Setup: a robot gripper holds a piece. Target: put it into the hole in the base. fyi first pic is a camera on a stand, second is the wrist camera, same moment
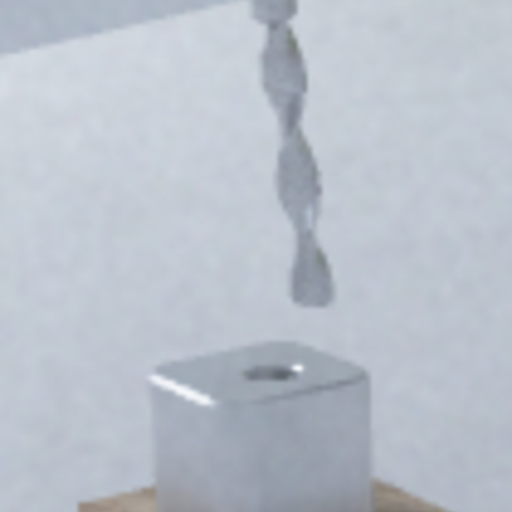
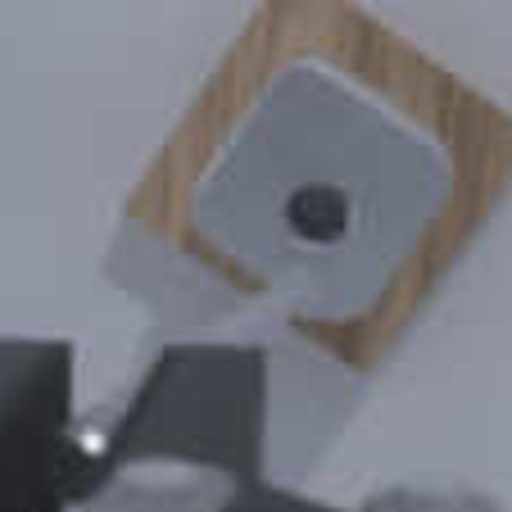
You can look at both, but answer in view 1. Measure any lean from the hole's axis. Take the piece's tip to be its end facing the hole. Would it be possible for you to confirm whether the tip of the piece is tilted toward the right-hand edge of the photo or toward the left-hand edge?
It is tilted toward the right-hand edge.
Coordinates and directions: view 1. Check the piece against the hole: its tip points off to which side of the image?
Right
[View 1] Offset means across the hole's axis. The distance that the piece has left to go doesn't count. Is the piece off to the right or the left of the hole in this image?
The right
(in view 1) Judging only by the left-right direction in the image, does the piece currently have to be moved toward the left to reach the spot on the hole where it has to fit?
Yes
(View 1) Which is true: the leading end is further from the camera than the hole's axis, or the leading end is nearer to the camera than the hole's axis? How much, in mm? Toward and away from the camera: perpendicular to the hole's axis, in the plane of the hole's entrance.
4.2 mm nearer
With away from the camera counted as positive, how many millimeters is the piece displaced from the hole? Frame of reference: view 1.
-4.2 mm
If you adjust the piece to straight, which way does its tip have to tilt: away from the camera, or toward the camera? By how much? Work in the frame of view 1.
Toward the camera, 9 degrees
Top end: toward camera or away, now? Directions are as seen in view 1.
toward
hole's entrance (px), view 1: (272, 372)
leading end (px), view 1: (313, 302)
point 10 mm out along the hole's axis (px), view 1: (269, 307)
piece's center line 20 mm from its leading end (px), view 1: (296, 173)
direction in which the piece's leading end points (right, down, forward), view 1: [0.15, 0.88, 0.46]
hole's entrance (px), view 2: (317, 214)
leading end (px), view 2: (304, 290)
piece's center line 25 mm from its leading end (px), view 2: (250, 332)
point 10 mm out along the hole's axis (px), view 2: (313, 226)
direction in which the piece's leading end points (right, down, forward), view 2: [0.18, -0.14, 0.97]
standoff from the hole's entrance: 11.4 mm
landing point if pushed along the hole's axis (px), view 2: (309, 273)
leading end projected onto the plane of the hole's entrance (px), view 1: (317, 378)
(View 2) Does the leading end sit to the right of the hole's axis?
no
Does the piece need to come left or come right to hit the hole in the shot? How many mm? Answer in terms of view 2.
Right, 1.2 mm
